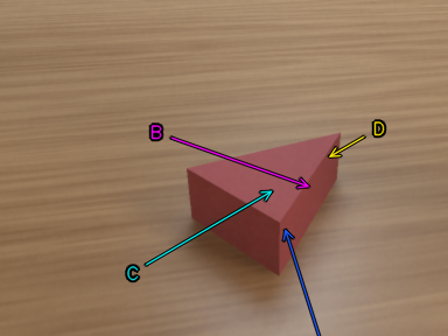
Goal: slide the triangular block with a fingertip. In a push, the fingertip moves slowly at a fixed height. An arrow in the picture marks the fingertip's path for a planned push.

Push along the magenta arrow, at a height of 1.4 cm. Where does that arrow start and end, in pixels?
From (171, 137) to (307, 186)

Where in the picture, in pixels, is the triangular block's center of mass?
(271, 196)

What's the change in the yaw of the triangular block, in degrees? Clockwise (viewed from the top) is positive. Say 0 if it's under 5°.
32
